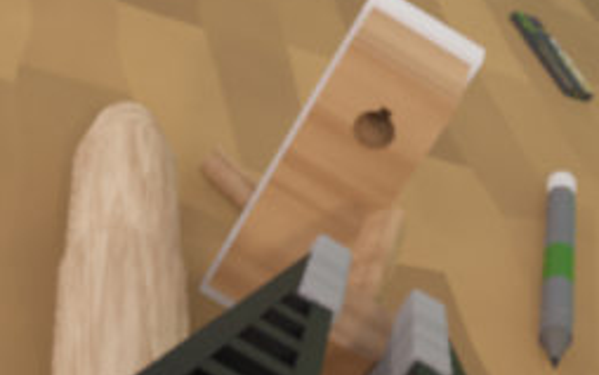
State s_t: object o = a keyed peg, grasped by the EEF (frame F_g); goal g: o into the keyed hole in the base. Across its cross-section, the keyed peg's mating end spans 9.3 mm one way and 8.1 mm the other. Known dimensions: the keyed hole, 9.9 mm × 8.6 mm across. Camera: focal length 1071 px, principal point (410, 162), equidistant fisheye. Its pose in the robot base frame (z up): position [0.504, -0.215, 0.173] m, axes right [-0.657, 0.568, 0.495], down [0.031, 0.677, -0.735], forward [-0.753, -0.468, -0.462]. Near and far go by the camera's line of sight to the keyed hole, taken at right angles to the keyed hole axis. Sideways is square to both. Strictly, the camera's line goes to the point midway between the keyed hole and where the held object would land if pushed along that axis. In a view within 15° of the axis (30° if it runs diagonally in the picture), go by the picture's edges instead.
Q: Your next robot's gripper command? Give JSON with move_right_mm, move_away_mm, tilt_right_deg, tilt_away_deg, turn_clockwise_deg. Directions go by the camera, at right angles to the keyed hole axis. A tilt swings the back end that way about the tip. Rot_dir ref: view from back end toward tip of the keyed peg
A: {"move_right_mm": -9.5, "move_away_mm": -9.9, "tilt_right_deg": 0, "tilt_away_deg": 0, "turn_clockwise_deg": 0}
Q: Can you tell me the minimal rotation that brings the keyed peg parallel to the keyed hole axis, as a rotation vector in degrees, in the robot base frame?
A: [0, 0, 0]
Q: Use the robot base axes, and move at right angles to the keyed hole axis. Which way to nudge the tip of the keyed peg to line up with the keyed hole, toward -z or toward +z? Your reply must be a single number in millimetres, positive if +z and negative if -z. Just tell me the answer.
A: 8
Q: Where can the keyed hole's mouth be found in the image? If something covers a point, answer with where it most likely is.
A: (374, 130)
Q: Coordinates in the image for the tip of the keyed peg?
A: (385, 228)
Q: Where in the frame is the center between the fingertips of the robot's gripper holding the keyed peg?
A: (355, 315)
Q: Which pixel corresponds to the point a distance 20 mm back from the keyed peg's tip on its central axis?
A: (364, 284)
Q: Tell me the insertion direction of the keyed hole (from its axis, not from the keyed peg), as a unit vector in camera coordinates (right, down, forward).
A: [0.17, -0.44, 0.88]
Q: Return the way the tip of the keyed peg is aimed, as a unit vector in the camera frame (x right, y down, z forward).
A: [0.17, -0.44, 0.88]
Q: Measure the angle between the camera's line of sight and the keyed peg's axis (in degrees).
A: 32 degrees
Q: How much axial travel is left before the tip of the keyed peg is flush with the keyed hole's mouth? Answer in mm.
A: 16 mm
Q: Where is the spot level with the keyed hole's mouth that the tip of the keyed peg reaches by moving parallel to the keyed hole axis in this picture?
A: (400, 189)
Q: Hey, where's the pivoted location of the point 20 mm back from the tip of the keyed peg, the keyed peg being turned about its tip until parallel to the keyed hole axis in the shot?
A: (364, 284)
